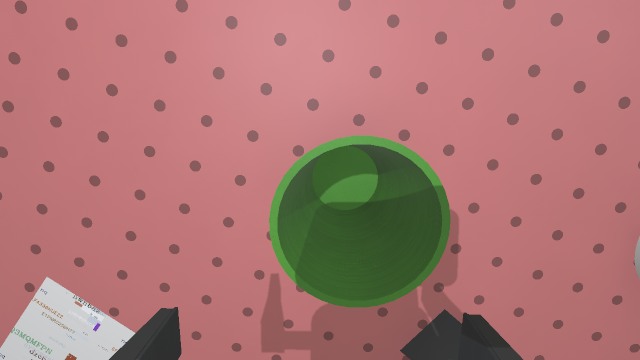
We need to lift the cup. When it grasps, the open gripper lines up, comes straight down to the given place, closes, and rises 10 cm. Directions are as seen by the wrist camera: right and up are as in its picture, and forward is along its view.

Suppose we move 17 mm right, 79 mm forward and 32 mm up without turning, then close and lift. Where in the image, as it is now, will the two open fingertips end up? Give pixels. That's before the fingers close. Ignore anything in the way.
[274, 202] and [430, 205]

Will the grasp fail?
No
